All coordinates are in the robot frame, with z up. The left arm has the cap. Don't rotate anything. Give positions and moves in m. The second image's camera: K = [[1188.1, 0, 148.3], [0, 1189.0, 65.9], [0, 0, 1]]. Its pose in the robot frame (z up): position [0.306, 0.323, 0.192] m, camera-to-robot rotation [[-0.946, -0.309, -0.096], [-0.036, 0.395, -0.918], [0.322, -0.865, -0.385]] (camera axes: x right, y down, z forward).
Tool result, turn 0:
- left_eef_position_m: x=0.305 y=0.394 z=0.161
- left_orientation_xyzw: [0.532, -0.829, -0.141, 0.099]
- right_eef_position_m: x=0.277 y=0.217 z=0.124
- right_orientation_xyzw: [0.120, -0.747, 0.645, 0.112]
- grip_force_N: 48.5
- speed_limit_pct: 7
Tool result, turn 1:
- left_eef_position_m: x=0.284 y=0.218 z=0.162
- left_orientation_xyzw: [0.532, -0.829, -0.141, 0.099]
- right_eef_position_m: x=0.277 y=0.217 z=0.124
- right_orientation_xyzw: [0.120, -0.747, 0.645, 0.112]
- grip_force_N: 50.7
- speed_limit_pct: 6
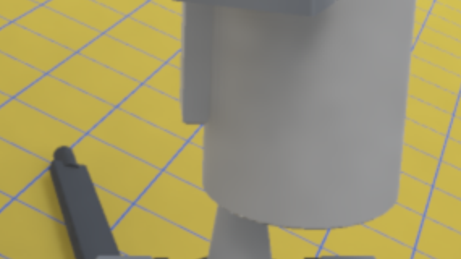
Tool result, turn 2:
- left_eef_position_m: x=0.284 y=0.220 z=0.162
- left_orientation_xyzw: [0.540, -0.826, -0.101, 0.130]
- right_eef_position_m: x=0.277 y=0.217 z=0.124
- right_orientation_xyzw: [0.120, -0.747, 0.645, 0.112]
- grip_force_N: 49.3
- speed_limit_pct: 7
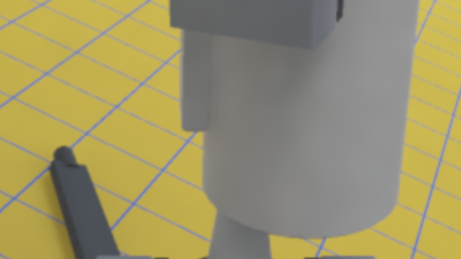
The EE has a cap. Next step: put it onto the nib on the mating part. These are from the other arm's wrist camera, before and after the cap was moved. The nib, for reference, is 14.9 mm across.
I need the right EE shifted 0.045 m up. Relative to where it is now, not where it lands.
x=0.000 y=0.000 z=0.045

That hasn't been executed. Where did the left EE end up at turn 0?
x=0.305 y=0.394 z=0.161

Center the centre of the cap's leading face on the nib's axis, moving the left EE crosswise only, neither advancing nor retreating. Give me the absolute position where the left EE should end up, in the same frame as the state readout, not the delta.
x=0.289 y=0.221 z=0.160
